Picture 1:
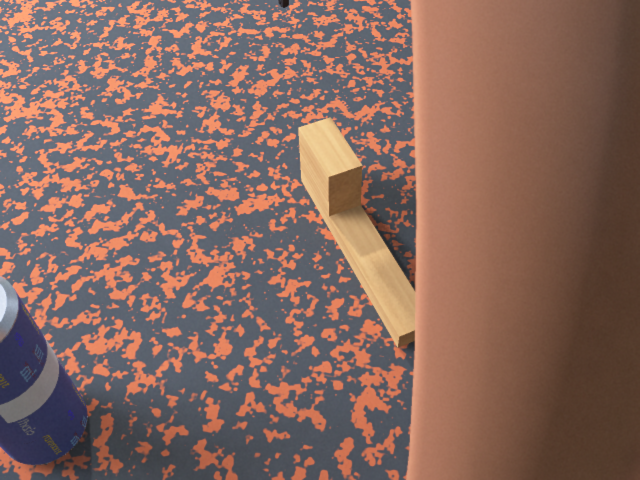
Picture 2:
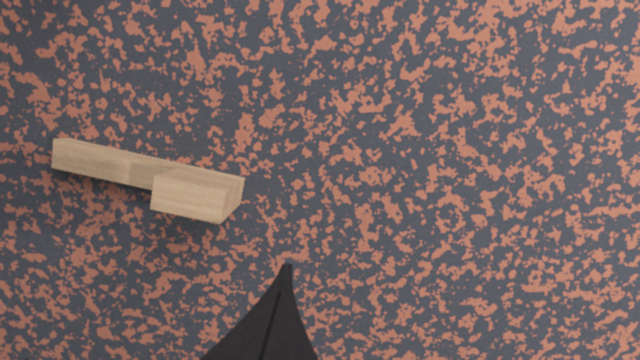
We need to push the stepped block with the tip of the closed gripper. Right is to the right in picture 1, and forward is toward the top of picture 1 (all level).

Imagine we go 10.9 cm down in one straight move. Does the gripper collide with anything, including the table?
No
